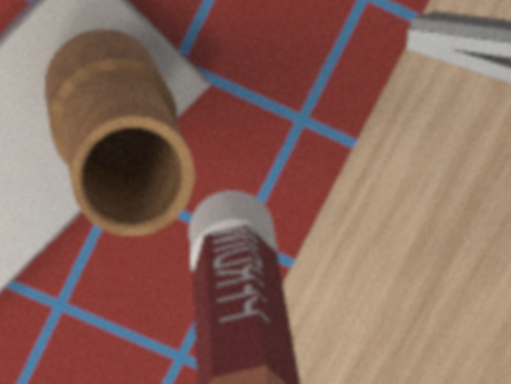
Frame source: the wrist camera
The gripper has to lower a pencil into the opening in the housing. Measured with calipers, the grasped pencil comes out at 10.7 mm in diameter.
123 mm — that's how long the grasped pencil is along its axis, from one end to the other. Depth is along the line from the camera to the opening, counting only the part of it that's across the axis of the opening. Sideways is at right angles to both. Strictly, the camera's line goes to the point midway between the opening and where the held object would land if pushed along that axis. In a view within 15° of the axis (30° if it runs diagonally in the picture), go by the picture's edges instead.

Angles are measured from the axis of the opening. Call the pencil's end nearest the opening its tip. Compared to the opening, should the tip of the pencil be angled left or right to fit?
Left.
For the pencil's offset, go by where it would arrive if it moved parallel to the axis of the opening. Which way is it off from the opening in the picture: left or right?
Right
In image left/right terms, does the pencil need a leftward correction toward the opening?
Yes
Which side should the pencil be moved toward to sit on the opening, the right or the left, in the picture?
left
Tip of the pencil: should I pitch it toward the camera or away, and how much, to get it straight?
Away, 1.8°
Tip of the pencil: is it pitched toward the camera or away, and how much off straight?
Toward, 1.8°
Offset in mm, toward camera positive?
2.0 mm
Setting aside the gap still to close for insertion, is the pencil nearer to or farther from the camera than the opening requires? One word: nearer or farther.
nearer
